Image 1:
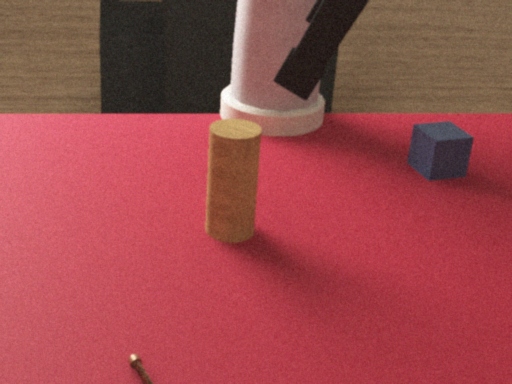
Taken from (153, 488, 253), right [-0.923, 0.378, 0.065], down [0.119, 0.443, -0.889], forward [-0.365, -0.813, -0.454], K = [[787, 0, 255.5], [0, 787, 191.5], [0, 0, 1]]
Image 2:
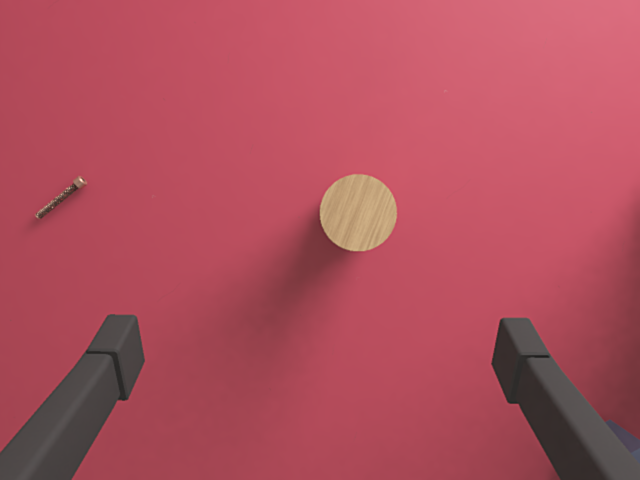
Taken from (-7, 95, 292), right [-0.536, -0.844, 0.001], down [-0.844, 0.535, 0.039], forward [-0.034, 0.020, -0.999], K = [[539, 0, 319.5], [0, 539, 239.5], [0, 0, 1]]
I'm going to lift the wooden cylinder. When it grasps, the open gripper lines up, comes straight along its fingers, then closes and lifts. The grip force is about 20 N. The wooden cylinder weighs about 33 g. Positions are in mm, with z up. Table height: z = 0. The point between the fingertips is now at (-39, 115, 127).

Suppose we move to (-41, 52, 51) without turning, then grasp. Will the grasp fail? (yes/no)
yes
